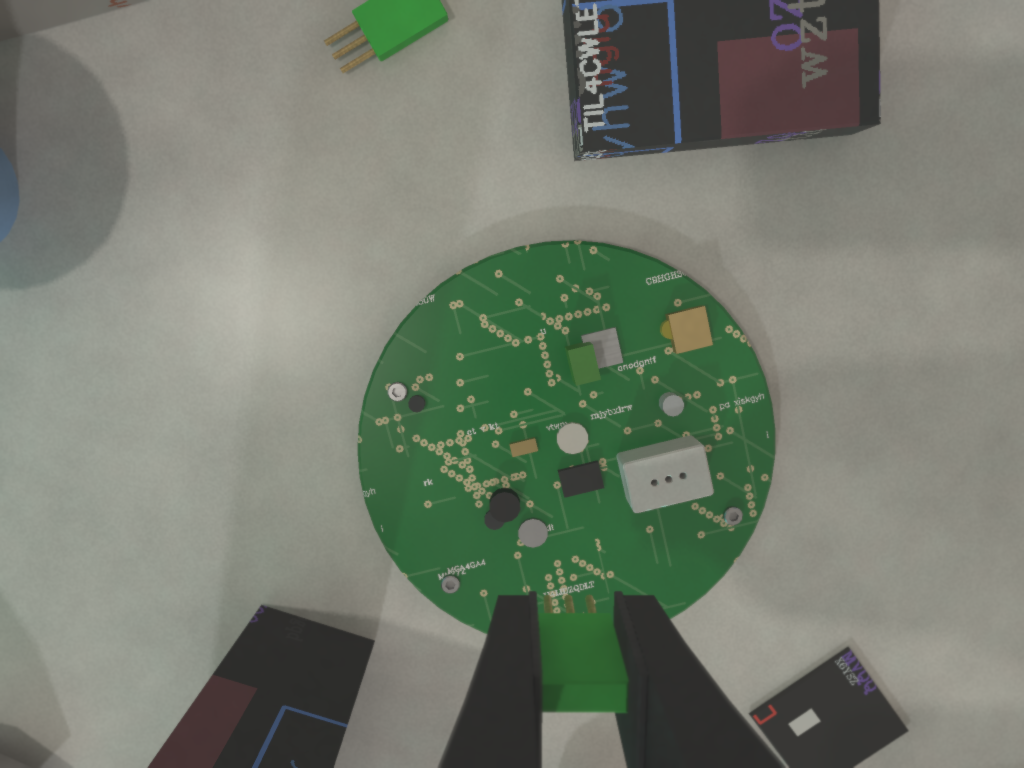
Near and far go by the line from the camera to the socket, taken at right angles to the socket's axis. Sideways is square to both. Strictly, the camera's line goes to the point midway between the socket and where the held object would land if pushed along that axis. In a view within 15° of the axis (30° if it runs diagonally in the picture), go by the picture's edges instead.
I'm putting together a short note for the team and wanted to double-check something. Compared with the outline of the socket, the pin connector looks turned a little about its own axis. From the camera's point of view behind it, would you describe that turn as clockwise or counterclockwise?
Clockwise
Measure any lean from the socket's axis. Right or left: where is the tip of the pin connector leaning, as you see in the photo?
right
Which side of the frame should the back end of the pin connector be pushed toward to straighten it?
Right
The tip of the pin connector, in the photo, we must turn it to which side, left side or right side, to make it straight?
left
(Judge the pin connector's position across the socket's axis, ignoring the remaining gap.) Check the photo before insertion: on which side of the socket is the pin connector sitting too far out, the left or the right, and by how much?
The left, 28.2 mm
